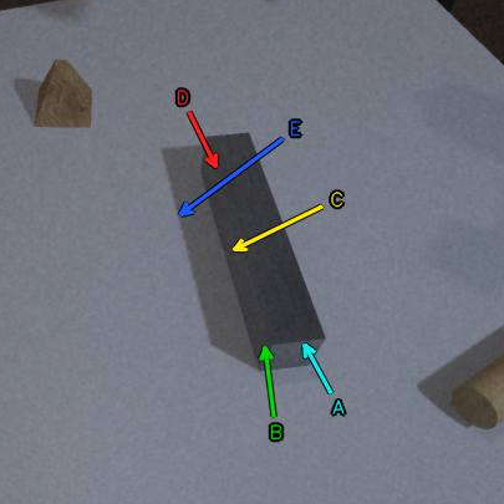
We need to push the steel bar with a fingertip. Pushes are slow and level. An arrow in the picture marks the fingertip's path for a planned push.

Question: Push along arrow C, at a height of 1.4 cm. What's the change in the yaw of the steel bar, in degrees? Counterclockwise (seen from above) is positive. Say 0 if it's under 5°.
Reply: 15
